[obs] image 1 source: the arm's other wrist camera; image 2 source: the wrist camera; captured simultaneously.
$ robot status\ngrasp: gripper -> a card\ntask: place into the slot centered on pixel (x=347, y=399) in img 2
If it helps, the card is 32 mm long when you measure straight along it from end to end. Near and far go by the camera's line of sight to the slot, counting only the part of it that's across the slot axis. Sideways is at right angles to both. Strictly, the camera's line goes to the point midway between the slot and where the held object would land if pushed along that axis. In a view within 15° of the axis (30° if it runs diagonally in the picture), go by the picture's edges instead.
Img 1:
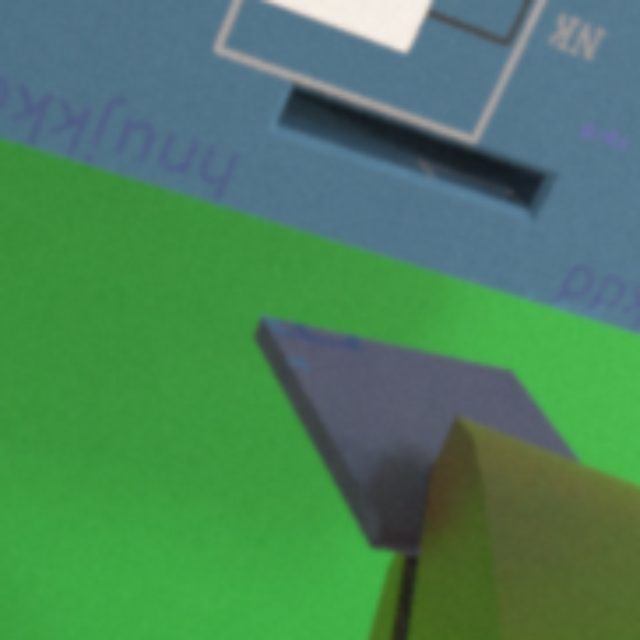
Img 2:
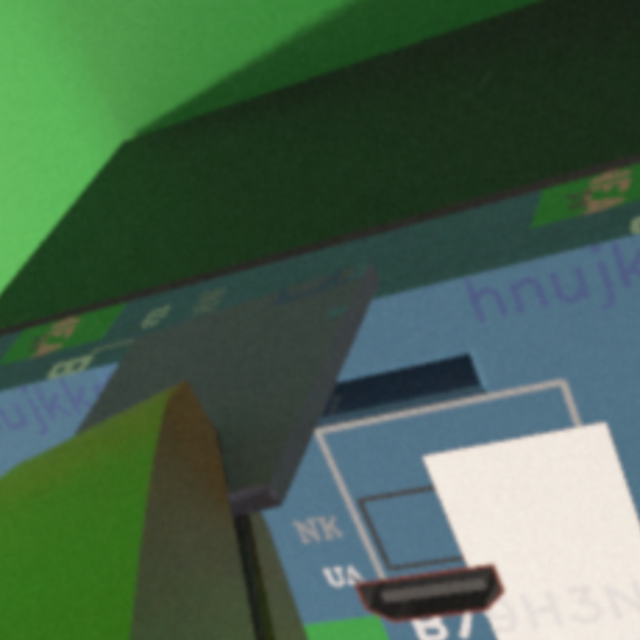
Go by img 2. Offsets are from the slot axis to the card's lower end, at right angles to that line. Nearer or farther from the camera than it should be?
nearer
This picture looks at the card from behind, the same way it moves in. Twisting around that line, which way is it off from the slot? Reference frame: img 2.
Counterclockwise.
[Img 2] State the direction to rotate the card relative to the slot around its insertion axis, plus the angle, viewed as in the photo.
clockwise, 3.5°
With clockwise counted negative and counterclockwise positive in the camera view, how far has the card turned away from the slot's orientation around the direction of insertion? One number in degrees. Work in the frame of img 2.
+3.5°
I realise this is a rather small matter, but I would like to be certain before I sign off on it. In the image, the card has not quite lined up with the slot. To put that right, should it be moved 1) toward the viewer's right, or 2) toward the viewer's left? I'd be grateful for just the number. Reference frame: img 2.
1
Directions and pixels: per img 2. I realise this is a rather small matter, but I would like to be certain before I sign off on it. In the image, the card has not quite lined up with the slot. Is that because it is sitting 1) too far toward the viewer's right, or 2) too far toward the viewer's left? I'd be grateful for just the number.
2
